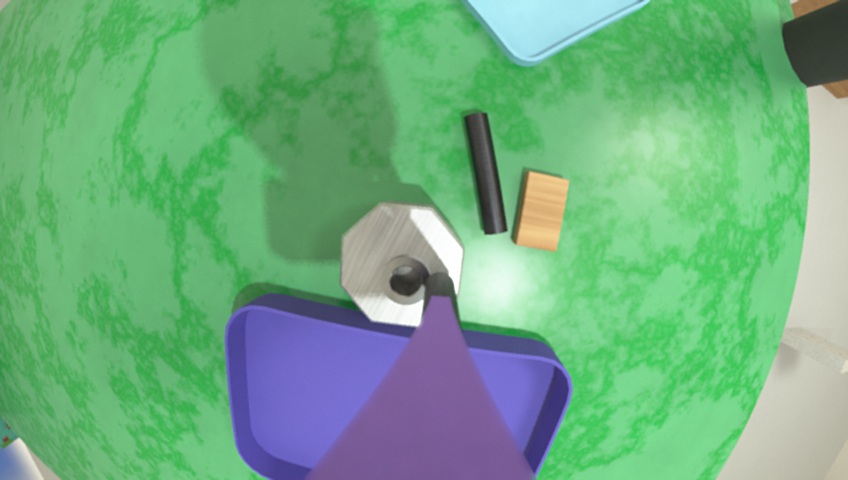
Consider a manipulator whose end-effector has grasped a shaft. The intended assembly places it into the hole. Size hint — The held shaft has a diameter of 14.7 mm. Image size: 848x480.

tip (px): [440, 286]
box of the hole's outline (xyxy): [390, 266, 421, 296]
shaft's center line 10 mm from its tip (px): [440, 292]
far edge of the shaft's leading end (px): [437, 300]
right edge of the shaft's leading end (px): [454, 288]
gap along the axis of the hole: 3.8 mm
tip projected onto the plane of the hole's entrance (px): [440, 284]
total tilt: 0 deg
